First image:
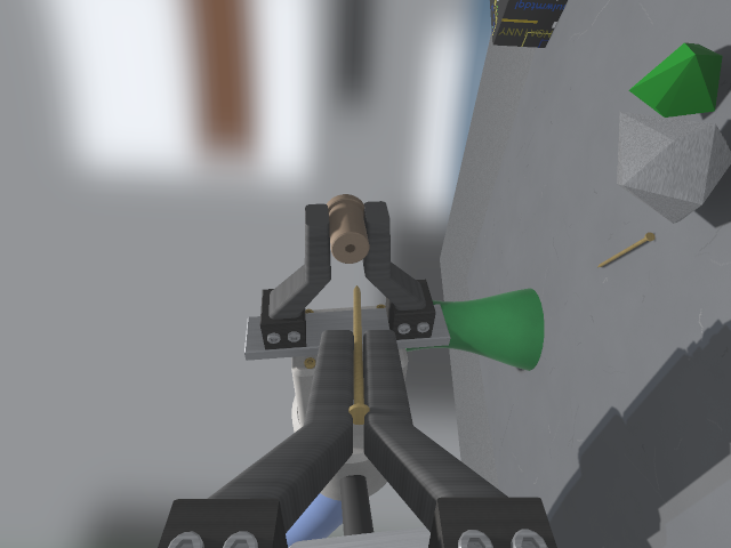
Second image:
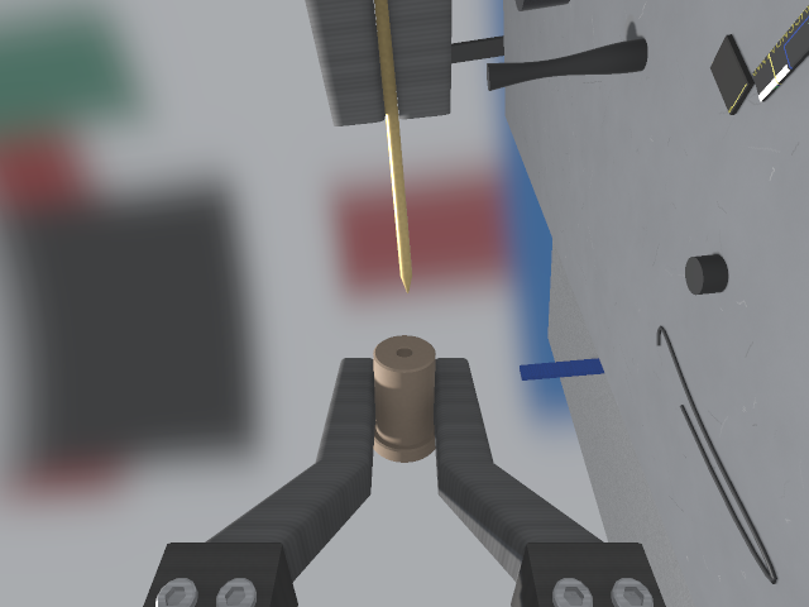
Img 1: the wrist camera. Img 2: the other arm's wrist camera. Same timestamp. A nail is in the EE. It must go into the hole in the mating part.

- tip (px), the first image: (356, 285)
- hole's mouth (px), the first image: (350, 249)
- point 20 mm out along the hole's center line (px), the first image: (356, 286)
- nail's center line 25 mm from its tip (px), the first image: (357, 331)
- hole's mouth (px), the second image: (404, 351)
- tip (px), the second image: (407, 292)
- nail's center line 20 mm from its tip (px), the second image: (397, 182)
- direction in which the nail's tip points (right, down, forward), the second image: [0.09, 0.94, 0.33]
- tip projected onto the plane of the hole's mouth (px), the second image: (407, 360)
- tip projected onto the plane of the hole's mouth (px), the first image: (352, 256)
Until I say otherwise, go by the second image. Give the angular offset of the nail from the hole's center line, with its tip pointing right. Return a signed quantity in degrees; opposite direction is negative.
5
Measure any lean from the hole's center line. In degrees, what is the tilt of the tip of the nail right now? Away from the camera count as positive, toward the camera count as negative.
-11°
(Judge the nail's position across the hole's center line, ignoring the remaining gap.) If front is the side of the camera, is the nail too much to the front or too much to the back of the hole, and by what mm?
Too much to the front, 3 mm.
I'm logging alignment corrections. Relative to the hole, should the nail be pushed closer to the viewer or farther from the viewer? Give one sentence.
It should be pushed farther from the viewer.
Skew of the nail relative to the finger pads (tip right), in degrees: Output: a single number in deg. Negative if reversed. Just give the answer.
-1
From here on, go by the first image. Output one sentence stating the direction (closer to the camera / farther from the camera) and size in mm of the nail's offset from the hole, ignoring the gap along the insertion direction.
The nail is 3 mm farther from the camera.
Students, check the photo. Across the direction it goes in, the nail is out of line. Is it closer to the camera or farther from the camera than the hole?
Farther
